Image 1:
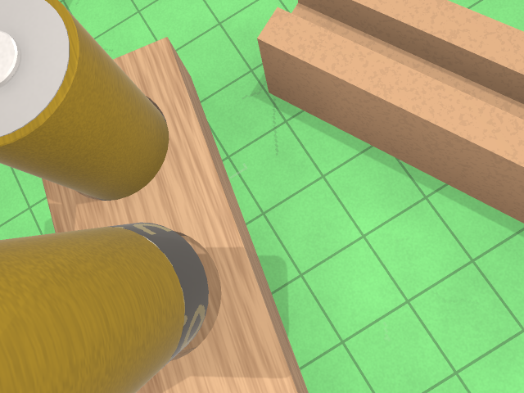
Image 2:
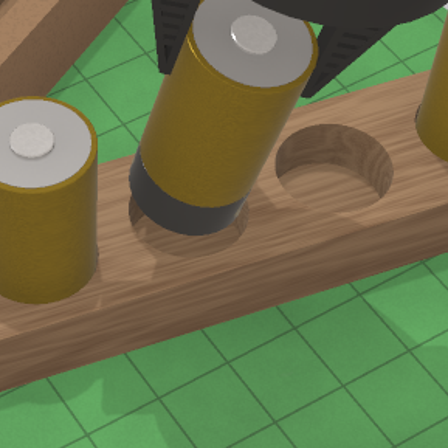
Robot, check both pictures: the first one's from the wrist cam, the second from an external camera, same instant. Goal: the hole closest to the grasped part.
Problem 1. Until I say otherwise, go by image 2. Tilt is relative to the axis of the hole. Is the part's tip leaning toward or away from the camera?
It's leaning away from the camera.
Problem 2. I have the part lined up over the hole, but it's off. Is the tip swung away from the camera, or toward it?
Away from the camera.
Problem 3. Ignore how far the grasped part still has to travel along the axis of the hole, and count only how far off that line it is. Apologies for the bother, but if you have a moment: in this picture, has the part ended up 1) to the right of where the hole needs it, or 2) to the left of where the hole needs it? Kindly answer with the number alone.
2
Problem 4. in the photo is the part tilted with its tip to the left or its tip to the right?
left
